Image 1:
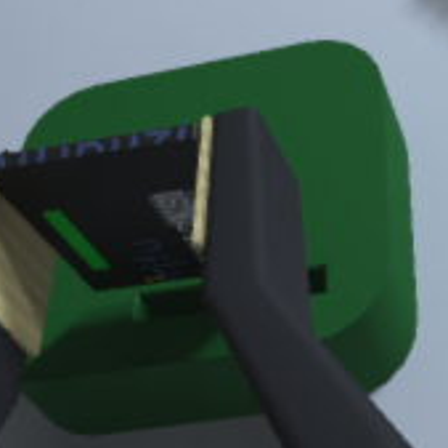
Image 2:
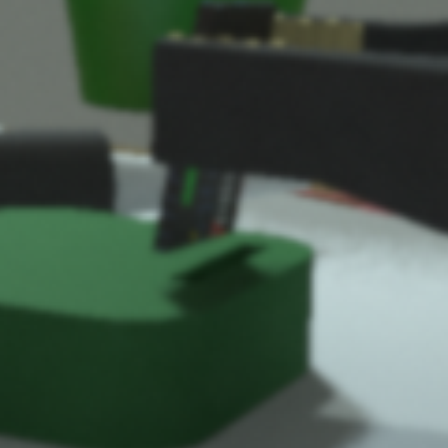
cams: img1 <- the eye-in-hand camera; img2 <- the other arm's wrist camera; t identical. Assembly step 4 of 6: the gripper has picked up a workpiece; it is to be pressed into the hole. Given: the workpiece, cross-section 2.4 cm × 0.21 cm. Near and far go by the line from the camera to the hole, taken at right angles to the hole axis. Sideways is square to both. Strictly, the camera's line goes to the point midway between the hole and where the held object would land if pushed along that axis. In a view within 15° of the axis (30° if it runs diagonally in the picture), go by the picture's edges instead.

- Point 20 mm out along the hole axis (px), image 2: (226, 113)
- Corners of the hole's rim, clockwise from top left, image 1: (138, 295), (324, 266), (324, 291), (135, 320)
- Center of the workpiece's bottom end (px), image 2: (194, 241)
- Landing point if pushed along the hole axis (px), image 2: (193, 266)
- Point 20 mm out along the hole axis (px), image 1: (170, 204)
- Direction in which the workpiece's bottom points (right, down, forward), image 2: [-0.18, 0.98, 0.11]

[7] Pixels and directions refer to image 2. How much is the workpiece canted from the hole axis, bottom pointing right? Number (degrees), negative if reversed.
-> -9
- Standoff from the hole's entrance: 3.4 mm
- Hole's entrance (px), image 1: (228, 293)

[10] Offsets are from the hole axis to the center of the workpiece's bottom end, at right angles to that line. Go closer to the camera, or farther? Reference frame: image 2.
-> Farther.
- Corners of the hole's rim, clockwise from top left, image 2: (169, 278), (243, 243), (268, 246), (196, 281)
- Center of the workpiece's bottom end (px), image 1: (183, 273)
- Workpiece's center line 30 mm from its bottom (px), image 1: (93, 157)
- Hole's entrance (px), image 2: (221, 261)
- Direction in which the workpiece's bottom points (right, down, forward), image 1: [0.22, 0.52, 0.82]
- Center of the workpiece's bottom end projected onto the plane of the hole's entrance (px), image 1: (193, 287)

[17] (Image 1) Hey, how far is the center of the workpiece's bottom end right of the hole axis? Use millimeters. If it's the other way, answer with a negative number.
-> -3.3

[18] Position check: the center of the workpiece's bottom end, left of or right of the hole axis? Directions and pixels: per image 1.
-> Left
